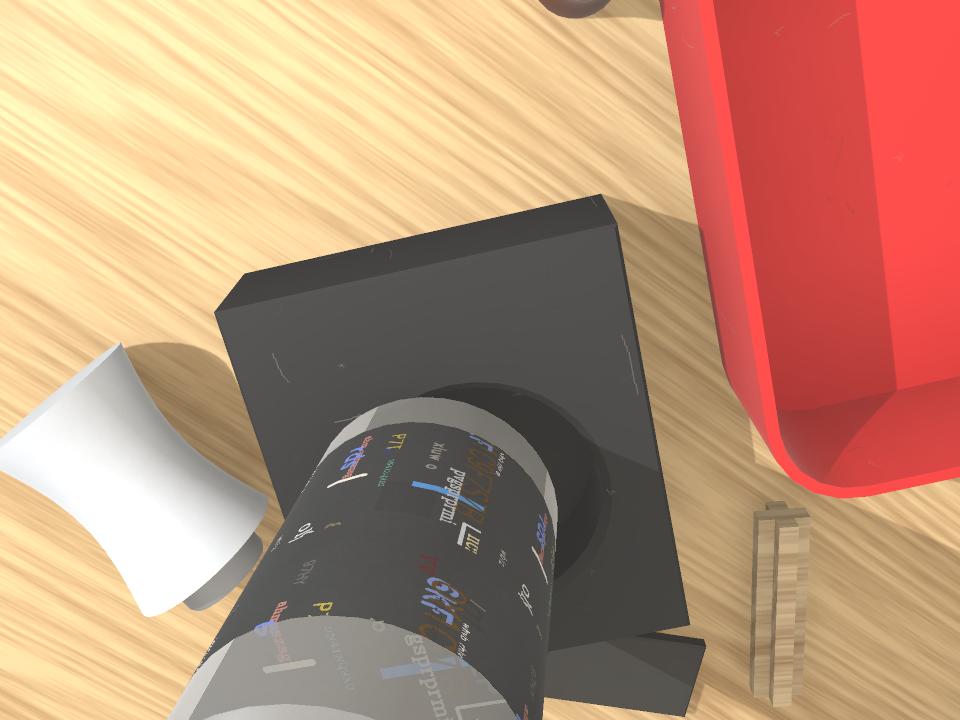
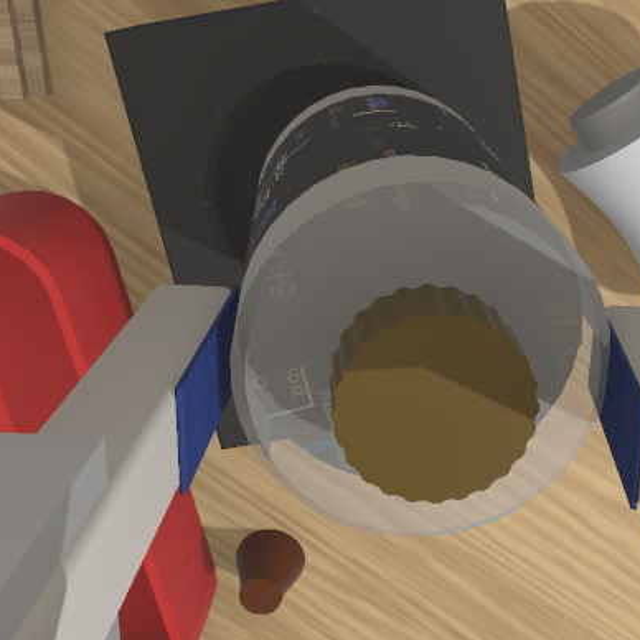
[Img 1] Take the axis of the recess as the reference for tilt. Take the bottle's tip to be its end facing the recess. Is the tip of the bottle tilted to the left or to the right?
The tip is tilted to the right.
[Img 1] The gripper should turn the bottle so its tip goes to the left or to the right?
So the tip goes to the left.
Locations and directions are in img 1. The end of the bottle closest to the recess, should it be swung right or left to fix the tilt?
It should be swung left.
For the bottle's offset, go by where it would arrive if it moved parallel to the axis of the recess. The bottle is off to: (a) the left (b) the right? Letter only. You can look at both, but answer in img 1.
a
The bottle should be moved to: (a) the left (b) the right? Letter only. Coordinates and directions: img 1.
b
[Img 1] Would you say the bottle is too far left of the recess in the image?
Yes
